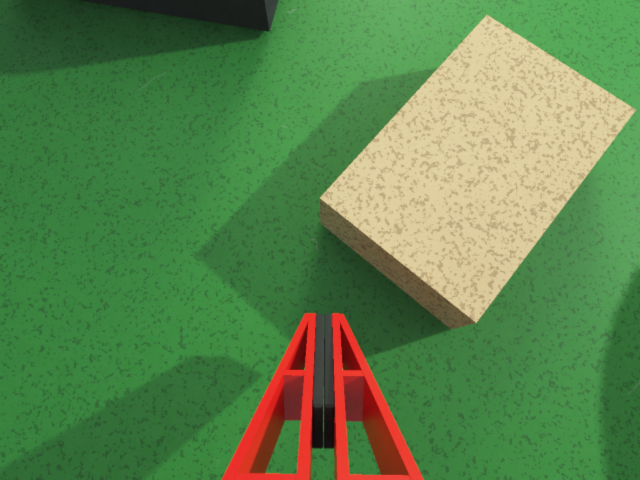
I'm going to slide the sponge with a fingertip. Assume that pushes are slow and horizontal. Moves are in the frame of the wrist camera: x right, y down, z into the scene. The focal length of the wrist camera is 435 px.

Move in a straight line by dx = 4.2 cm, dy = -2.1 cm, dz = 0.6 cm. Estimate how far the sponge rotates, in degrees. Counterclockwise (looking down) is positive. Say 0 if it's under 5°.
13

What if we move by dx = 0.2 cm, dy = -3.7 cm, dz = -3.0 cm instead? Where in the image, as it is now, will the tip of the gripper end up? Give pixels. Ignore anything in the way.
(332, 201)
